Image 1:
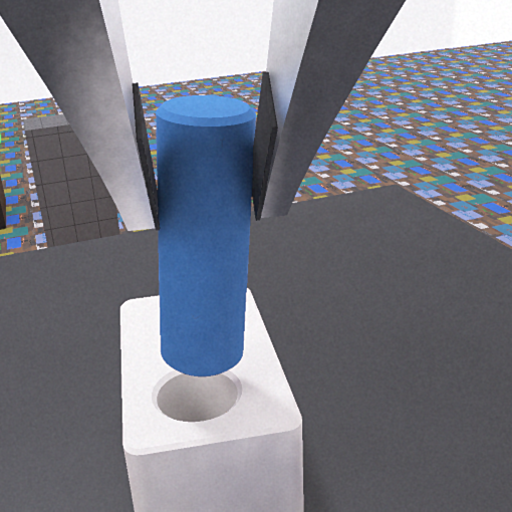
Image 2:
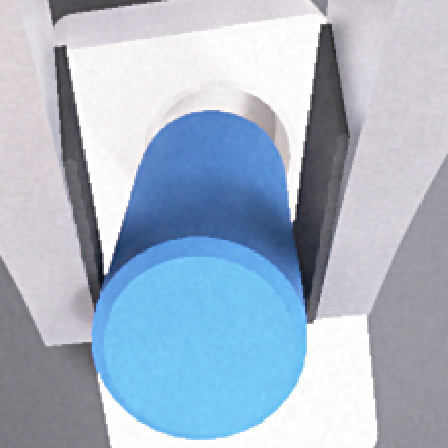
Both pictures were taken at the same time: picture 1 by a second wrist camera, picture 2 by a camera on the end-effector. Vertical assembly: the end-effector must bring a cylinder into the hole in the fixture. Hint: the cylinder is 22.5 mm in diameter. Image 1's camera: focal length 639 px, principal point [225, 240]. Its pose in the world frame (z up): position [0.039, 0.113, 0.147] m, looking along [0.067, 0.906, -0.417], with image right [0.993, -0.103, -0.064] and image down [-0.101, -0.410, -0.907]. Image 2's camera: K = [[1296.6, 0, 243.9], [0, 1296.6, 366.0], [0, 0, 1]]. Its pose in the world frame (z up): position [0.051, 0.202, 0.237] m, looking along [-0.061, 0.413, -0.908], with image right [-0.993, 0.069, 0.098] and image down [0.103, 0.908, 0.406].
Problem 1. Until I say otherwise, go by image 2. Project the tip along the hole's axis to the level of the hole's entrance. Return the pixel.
[206, 161]
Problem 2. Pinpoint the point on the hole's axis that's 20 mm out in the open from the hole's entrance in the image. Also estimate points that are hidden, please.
[232, 195]
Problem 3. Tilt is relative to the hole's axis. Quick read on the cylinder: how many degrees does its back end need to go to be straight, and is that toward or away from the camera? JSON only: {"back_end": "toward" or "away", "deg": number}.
{"back_end": "away", "deg": 3}
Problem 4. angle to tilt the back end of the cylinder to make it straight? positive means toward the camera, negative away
-3°
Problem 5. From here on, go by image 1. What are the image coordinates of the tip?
[201, 354]
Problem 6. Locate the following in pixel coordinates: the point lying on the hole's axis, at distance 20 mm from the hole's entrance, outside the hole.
[190, 330]
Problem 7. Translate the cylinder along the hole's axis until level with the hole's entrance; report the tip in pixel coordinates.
[205, 390]
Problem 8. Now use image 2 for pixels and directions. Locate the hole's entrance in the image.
[221, 159]
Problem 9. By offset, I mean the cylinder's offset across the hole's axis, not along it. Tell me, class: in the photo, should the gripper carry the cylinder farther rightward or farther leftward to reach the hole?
It should carry it farther rightward.
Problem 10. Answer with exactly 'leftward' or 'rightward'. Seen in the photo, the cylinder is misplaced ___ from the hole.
leftward
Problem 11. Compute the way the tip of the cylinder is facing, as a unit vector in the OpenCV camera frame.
[0.00, -0.38, 0.93]
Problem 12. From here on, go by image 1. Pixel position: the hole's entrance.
[196, 391]
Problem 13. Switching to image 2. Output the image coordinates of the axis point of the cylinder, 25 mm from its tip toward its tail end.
[208, 229]
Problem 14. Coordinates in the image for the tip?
[211, 182]
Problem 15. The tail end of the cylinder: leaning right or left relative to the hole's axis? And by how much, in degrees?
Left, 5°
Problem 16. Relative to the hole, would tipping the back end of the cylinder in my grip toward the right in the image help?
Yes
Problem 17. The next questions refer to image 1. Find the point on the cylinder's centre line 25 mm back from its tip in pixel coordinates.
[203, 273]
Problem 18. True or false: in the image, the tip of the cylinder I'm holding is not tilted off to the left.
False
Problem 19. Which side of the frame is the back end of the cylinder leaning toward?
Right
